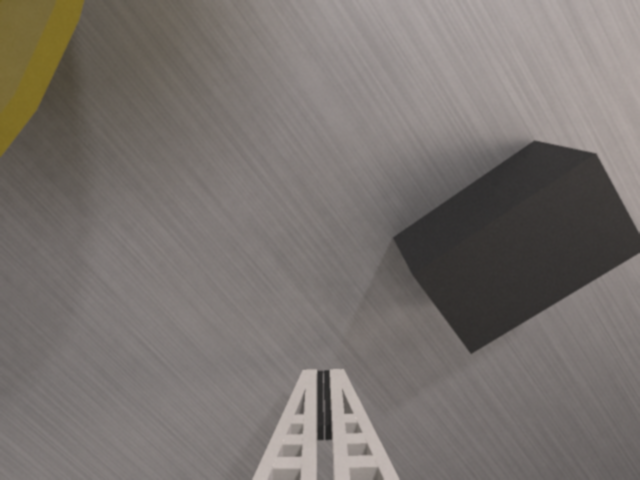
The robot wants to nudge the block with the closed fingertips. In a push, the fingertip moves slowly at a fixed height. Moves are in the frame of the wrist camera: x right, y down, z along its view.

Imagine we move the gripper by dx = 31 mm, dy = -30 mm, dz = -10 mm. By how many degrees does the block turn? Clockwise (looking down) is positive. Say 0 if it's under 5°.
0
